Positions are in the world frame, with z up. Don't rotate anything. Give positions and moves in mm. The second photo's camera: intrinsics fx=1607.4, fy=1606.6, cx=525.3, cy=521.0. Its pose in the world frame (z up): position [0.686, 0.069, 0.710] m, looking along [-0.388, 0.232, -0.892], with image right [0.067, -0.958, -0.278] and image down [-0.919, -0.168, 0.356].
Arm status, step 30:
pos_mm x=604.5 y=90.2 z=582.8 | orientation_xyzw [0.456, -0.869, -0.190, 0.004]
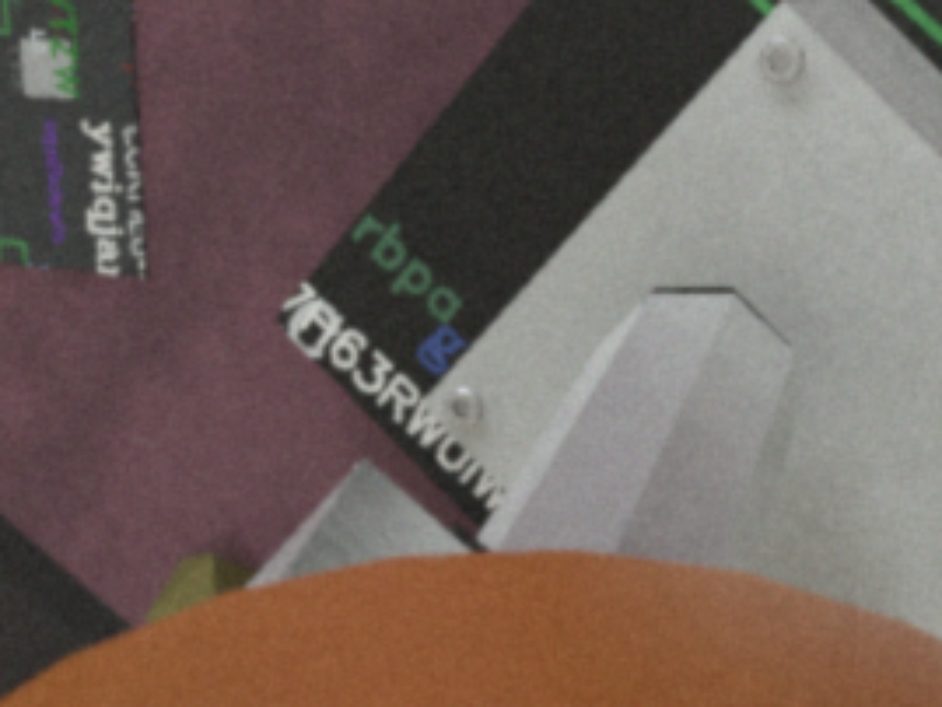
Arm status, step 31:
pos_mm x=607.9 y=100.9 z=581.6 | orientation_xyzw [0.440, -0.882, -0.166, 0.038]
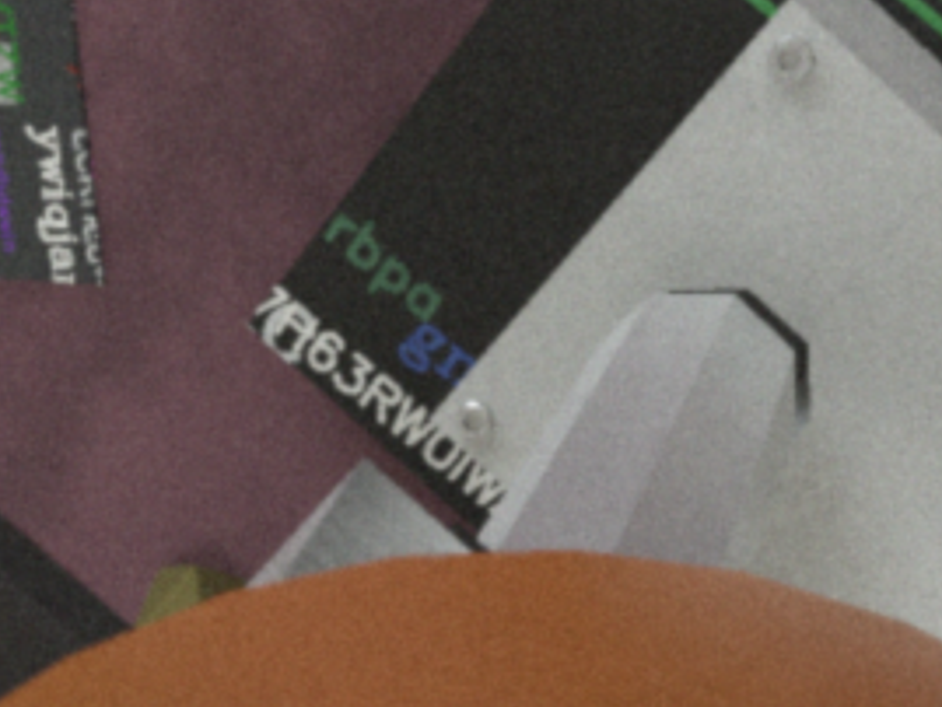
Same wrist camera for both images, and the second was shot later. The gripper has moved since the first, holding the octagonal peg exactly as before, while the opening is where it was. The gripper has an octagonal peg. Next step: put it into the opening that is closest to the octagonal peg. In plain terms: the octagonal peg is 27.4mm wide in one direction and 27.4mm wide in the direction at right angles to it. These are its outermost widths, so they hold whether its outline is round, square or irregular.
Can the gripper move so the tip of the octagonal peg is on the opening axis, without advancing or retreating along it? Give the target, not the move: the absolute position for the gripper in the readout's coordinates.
x=605.5 y=100.0 z=581.6
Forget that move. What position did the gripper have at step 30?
x=604.5 y=90.2 z=582.8
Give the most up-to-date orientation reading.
[0.440, -0.882, -0.166, 0.038]
